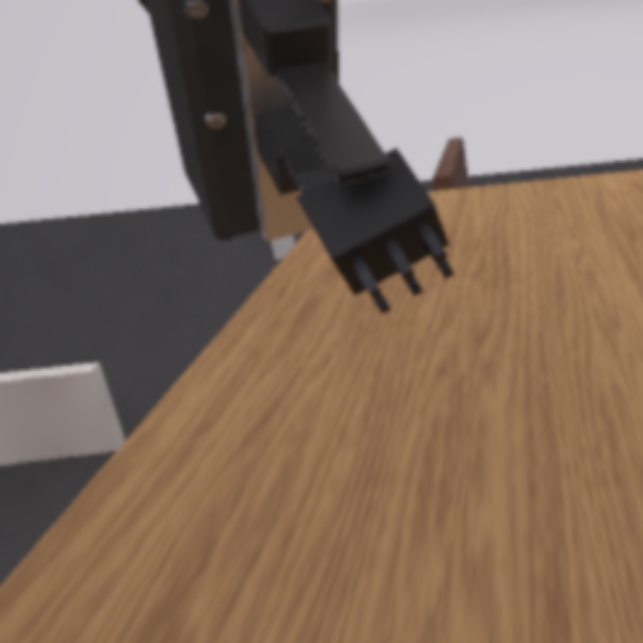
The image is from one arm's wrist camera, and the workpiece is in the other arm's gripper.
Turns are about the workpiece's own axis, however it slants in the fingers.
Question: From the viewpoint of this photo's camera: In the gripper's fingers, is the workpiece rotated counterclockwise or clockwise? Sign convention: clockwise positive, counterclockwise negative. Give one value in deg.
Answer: -19

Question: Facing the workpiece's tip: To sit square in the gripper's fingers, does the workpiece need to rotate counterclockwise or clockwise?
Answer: Clockwise

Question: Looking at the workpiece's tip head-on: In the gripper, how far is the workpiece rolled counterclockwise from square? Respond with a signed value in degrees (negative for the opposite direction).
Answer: +19

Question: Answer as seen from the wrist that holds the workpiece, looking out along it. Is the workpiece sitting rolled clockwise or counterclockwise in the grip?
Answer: Clockwise
